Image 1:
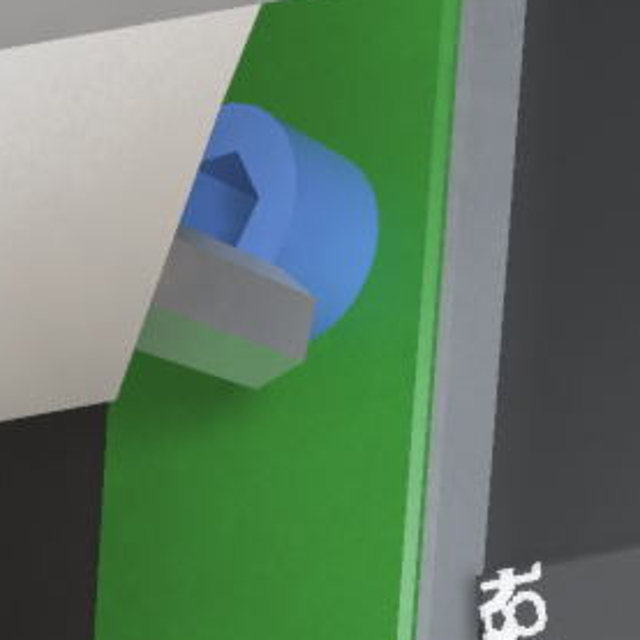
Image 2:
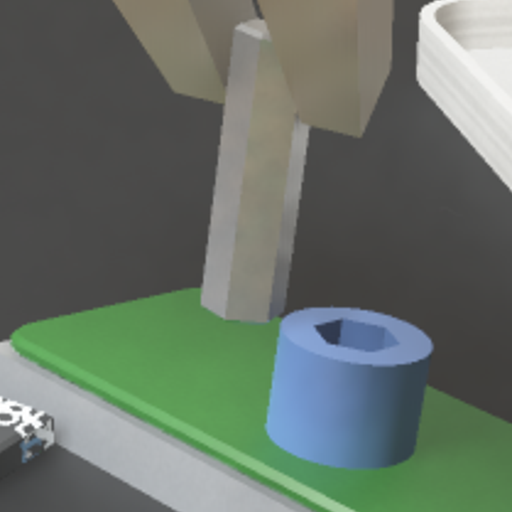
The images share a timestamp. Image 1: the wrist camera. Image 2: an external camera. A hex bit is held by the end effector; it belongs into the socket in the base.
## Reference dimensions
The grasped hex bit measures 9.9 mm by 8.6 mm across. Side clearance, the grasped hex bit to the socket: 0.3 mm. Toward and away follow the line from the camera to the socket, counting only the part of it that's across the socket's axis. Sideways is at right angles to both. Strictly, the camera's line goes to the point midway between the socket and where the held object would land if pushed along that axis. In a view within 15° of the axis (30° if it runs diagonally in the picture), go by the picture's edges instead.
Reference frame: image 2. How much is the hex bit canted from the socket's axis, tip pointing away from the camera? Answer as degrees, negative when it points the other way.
0
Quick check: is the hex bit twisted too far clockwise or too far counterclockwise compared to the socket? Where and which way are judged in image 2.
counterclockwise
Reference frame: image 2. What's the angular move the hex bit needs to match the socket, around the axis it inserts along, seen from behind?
20 degrees clockwise
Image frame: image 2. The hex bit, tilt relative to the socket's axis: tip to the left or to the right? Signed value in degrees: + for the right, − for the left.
0
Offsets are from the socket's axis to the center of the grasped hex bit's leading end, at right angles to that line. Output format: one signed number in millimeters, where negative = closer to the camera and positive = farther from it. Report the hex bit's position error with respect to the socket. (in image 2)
1.5
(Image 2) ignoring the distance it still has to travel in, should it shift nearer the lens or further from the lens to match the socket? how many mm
nearer the lens, 1.5 mm
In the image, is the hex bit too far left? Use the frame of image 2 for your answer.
Yes
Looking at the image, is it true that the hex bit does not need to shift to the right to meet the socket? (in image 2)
No
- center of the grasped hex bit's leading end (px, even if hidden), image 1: (272, 330)
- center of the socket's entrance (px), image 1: (209, 211)
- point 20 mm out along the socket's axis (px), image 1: (52, 136)
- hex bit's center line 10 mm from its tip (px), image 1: (199, 302)
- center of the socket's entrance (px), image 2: (356, 335)
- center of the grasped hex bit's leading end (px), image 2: (241, 312)
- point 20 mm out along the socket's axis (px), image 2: (382, 171)
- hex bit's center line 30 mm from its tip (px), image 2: (274, 62)
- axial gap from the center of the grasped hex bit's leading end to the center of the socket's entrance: 0.2 mm
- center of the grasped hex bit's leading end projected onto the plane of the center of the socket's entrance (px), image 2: (241, 313)
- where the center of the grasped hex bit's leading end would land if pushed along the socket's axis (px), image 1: (273, 331)
